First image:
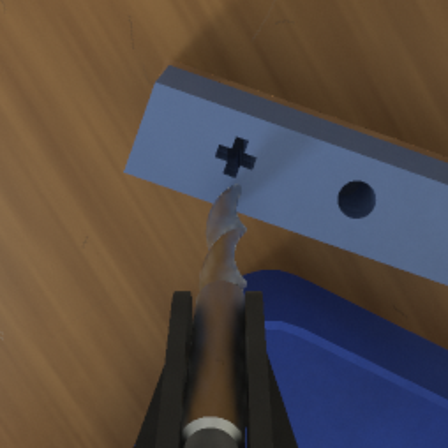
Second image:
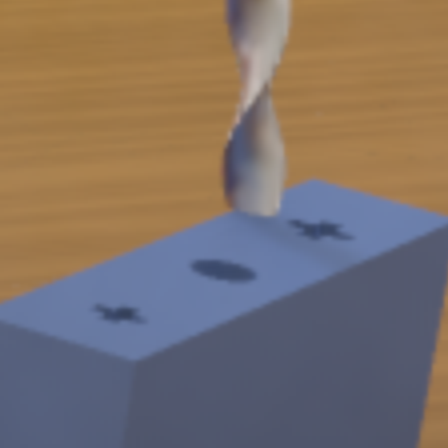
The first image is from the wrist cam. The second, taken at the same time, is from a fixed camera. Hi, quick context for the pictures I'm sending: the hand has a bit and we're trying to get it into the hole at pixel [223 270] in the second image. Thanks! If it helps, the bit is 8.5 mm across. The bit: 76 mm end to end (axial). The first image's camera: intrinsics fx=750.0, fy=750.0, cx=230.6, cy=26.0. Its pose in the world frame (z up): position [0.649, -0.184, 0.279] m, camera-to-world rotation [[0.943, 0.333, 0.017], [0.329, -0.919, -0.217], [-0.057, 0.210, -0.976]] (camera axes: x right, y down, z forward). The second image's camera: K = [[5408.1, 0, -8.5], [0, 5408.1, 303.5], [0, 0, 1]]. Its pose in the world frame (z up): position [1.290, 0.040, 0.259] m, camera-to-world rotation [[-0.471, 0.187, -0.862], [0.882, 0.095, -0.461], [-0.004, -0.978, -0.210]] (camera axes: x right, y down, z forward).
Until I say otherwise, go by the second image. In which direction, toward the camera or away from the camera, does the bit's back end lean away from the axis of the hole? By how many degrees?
away, 2°
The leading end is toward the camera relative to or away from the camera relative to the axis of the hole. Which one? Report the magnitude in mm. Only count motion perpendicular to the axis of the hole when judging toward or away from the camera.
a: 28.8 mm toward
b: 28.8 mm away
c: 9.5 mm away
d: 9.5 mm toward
b
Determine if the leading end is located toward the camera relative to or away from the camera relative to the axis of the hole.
away
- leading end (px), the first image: [228, 198]
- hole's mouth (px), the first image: [356, 199]
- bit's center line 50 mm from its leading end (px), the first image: [219, 328]
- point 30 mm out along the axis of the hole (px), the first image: [383, 245]
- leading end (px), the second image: [252, 209]
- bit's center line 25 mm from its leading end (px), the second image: [257, 20]
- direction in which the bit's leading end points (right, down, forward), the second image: [-0.02, 0.97, 0.24]
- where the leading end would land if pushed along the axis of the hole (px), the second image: [251, 214]
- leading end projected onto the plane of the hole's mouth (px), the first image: [228, 198]
